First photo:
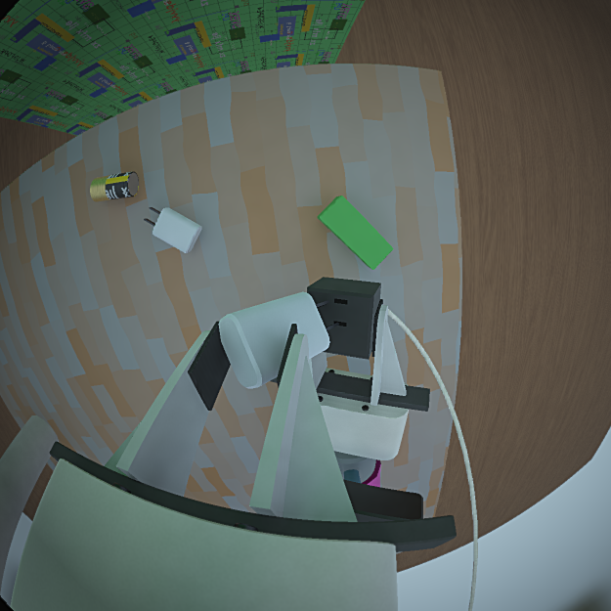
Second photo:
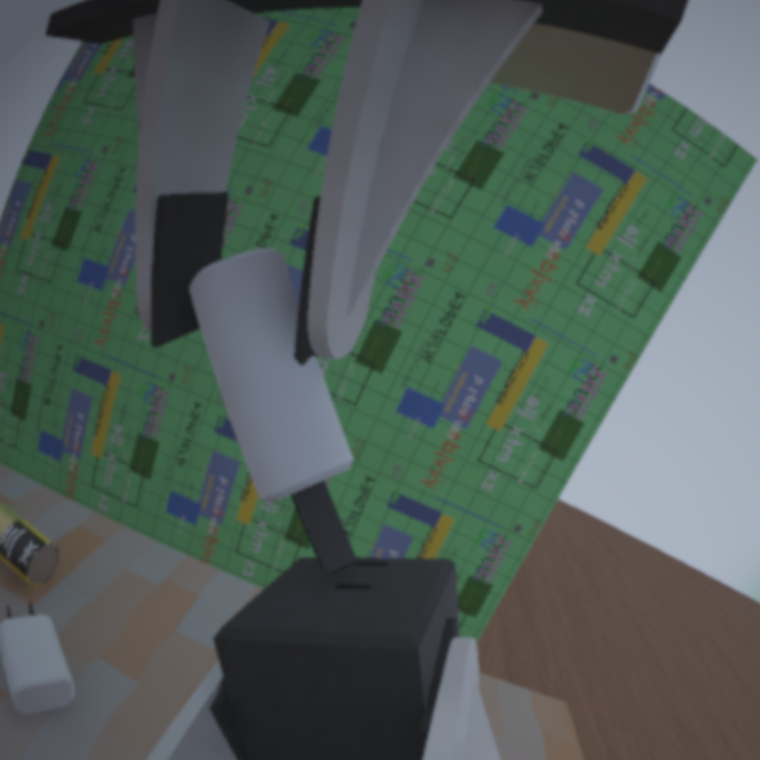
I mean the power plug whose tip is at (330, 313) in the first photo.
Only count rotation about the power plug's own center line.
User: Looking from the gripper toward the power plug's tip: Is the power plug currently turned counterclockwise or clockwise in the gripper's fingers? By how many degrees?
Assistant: Counterclockwise, 29°

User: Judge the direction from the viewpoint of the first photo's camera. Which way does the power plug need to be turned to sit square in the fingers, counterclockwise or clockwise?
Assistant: Clockwise

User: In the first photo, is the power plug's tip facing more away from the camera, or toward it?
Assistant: Away

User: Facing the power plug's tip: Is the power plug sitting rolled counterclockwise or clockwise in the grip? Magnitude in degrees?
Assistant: Clockwise, 29°
